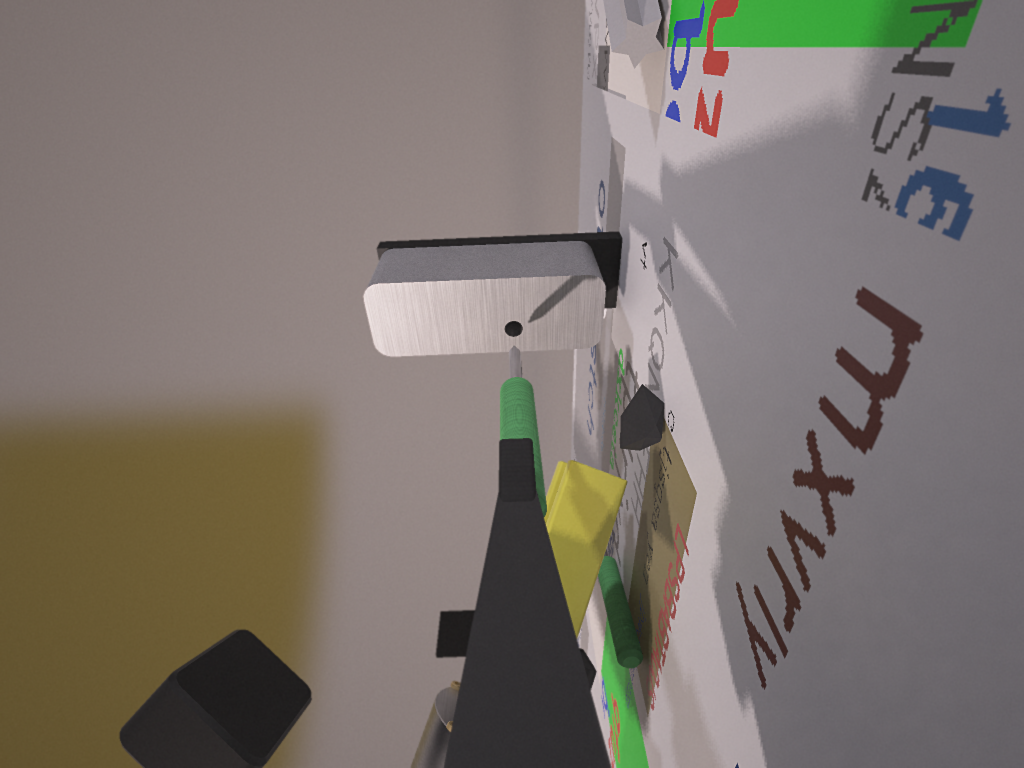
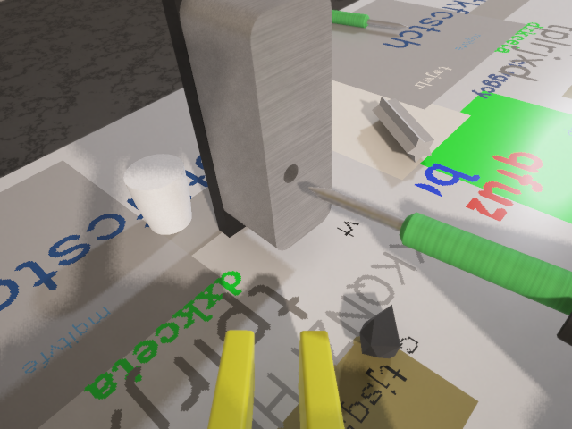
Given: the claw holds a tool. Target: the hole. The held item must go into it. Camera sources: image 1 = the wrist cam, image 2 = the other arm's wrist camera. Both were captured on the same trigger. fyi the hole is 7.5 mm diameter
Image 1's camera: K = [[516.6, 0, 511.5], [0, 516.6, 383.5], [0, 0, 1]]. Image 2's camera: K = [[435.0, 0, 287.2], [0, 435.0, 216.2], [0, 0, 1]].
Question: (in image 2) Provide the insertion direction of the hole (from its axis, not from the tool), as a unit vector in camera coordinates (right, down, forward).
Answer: [-0.70, -0.45, 0.55]
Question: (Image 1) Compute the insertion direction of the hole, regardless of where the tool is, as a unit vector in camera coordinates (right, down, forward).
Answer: [-0.02, -0.60, 0.80]
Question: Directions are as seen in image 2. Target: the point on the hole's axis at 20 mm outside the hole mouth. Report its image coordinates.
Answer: [332, 197]
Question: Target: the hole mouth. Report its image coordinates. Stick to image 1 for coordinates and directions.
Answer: [513, 328]
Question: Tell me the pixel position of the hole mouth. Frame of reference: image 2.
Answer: [291, 173]
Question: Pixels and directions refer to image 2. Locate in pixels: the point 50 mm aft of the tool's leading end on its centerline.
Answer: [448, 244]
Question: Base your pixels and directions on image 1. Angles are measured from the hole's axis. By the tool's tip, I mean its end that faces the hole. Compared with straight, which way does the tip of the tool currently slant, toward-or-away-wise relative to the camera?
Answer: Away from the camera
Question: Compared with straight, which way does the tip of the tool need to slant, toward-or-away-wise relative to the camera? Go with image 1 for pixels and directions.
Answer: Toward the camera
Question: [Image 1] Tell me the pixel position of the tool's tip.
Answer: [514, 346]
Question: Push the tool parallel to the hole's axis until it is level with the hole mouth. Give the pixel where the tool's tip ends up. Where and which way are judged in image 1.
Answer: [513, 332]
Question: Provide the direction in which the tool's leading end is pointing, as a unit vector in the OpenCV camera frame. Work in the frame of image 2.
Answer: [-0.81, -0.37, 0.46]
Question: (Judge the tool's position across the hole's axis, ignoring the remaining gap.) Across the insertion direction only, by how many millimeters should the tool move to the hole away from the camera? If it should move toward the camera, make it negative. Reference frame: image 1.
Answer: -1.6 mm
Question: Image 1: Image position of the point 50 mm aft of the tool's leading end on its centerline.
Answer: [517, 410]
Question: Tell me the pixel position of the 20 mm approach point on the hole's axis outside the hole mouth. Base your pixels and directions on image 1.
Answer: [514, 356]
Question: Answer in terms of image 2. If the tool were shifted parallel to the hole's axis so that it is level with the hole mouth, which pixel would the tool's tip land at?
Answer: [287, 175]
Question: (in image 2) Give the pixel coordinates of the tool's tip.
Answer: [308, 187]
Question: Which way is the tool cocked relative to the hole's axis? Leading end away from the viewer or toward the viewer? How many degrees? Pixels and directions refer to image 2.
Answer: toward, 6°
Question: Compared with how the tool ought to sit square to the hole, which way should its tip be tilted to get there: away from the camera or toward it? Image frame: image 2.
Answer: Away from the camera
